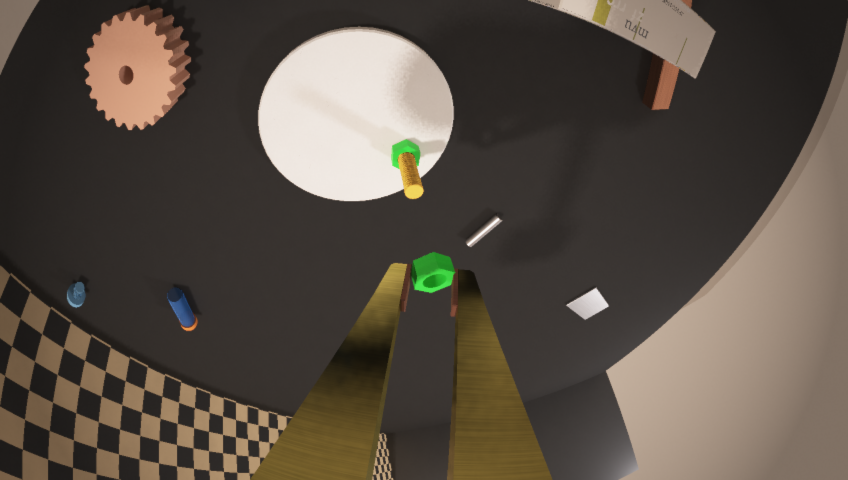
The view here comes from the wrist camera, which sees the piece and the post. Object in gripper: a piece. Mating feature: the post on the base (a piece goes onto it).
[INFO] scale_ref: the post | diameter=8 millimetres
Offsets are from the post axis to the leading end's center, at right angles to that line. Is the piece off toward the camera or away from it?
away
